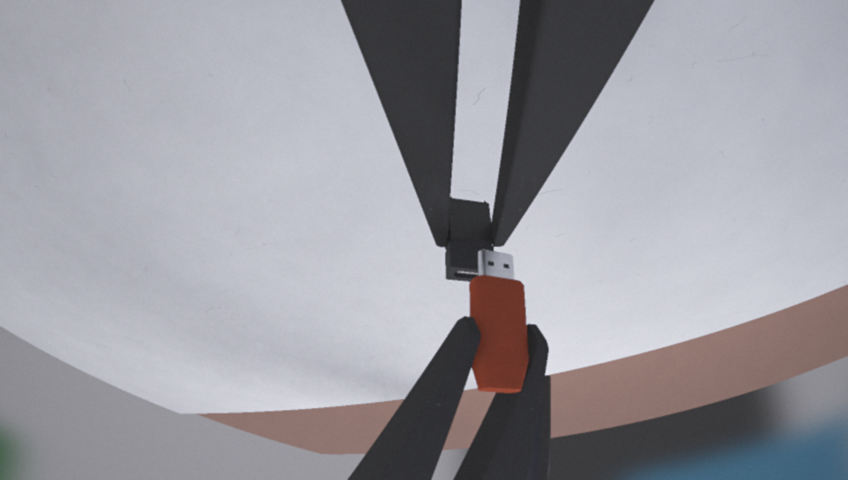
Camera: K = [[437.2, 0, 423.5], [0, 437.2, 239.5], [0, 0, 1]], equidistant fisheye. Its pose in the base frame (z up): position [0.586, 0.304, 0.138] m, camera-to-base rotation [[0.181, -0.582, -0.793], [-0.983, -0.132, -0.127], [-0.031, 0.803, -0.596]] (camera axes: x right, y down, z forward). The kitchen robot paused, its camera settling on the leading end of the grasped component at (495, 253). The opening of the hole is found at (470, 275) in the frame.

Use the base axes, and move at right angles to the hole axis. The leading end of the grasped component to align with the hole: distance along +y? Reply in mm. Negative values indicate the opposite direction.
1.2
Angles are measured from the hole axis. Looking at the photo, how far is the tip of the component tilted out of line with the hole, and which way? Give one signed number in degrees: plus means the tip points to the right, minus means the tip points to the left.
3°
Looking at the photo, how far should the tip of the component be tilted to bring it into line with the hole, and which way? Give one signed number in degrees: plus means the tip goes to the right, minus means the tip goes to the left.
-3°
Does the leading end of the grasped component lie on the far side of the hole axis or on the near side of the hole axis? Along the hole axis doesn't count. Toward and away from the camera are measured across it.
Near side
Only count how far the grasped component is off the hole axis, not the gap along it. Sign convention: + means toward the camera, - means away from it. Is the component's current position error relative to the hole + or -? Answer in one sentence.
The error is +.
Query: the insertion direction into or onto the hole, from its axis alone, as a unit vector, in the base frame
[0.00, 0.02, -1.00]
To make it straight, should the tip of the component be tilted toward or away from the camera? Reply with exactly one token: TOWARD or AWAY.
AWAY
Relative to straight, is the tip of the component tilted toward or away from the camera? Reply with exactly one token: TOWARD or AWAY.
TOWARD
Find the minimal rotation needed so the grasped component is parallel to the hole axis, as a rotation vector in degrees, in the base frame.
[1, 6, 0]
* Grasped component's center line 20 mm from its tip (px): (498, 341)
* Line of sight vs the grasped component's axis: 61 degrees
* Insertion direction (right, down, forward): [0.01, -0.80, 0.59]
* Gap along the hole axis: 3.8 mm
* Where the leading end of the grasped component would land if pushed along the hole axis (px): (494, 240)
